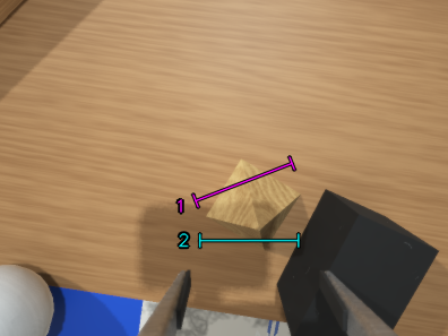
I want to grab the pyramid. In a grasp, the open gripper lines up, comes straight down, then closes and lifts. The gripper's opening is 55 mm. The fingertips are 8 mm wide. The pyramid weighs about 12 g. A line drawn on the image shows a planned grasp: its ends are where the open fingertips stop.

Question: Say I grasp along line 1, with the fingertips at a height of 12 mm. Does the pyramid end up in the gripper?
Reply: No
